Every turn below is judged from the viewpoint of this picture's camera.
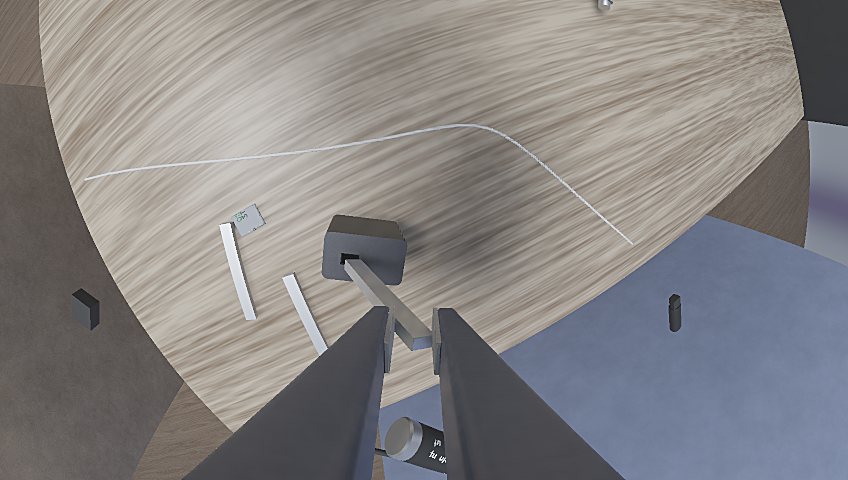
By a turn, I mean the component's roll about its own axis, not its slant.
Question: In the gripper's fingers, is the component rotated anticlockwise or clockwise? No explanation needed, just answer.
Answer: Clockwise

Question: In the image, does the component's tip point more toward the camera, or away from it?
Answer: Away

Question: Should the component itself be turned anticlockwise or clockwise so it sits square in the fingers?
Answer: Anticlockwise
